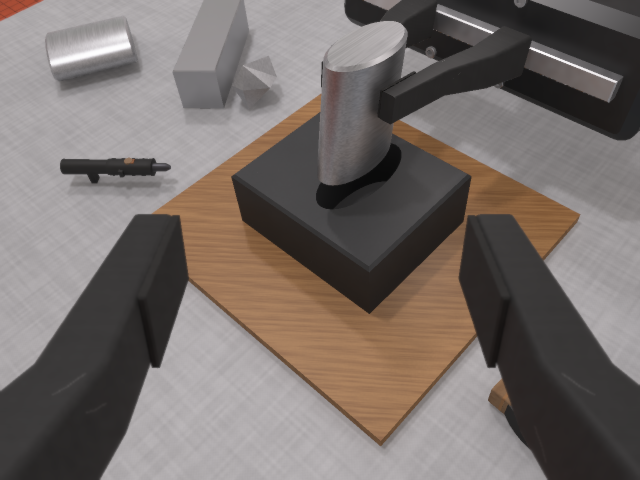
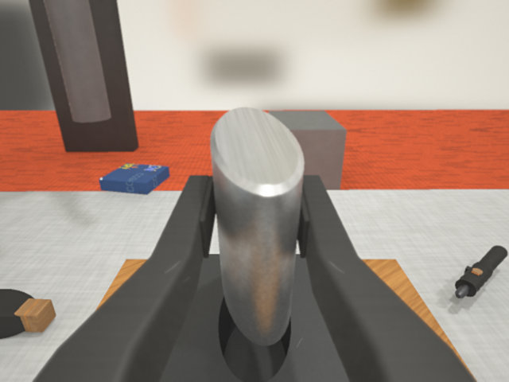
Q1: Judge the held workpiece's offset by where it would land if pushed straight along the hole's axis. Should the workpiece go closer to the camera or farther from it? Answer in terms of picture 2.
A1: Closer
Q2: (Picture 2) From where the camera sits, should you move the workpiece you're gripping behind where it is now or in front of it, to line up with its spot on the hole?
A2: In front
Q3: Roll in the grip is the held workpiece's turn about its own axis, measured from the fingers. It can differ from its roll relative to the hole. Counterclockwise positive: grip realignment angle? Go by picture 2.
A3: -9°
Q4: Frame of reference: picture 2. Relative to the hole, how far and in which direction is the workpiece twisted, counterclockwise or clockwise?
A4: It's twisted 9° counterclockwise.
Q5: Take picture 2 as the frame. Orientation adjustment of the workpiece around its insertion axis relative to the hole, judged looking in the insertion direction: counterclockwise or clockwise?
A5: clockwise
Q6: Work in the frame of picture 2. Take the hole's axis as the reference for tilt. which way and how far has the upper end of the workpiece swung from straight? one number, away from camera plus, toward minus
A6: -10°
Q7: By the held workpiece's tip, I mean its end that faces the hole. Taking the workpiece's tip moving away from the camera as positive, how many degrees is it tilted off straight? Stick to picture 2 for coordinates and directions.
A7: 10°
